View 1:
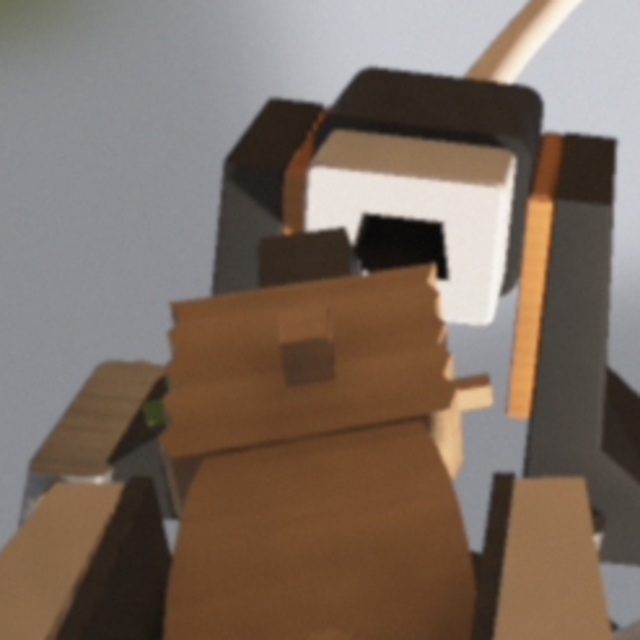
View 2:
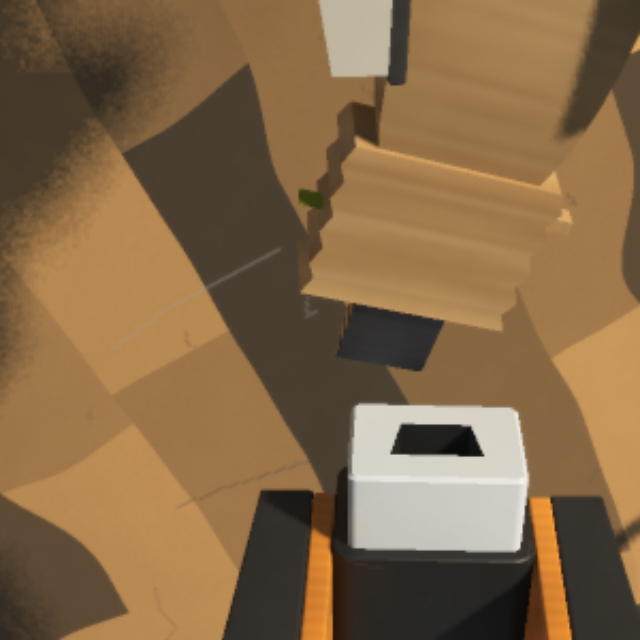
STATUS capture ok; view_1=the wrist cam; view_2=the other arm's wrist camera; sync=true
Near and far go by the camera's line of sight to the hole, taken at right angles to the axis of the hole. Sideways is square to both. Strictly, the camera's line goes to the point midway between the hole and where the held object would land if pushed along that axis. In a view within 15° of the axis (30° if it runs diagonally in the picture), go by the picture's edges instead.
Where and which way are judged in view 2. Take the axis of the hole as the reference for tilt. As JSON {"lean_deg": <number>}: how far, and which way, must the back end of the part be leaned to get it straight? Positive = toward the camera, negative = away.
{"lean_deg": -13}
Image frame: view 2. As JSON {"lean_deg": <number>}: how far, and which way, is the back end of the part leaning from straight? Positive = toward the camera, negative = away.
{"lean_deg": 13}
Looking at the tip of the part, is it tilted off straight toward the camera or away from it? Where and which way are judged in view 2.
Away
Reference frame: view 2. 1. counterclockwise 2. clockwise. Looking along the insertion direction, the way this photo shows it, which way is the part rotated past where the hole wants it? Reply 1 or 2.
1
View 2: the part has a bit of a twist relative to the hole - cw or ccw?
ccw
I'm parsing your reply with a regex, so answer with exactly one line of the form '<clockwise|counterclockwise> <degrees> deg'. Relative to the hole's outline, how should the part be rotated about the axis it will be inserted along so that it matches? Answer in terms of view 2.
clockwise 7 deg
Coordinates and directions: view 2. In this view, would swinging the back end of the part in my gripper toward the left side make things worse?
No
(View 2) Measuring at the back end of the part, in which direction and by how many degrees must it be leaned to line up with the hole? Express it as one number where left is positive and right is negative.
+17°
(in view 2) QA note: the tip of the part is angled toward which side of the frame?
Left
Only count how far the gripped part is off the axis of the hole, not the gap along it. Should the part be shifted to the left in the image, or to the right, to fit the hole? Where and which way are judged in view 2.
It should be shifted to the right.
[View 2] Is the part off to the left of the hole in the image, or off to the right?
It's off to the left.
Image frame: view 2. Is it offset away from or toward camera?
Away
